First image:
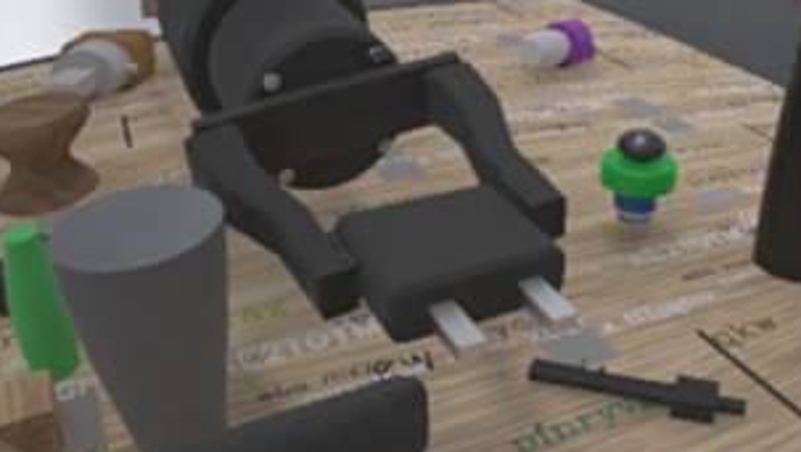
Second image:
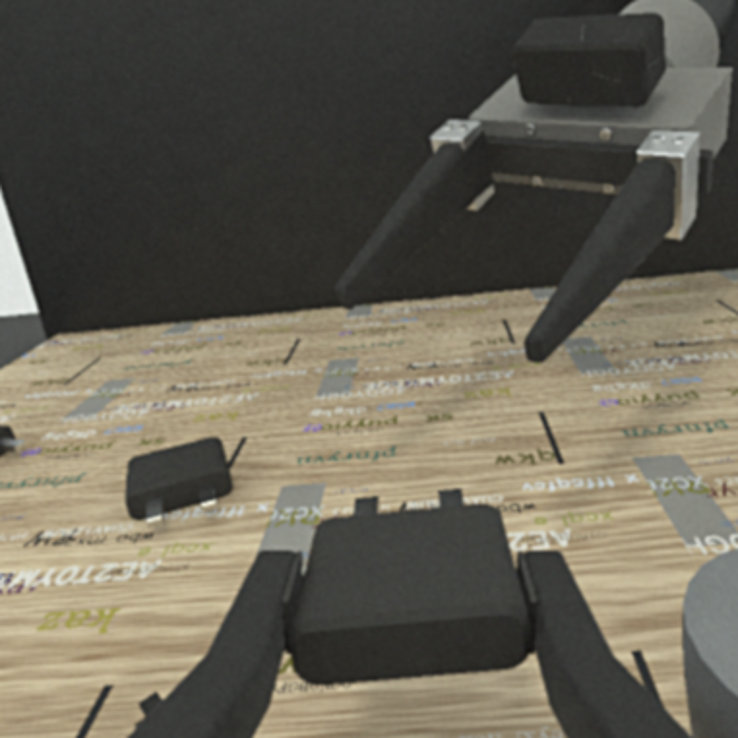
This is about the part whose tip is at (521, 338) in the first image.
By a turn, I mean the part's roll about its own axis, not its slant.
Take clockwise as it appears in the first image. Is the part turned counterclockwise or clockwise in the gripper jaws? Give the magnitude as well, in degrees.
Clockwise, 6 degrees
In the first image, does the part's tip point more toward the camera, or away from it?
Toward
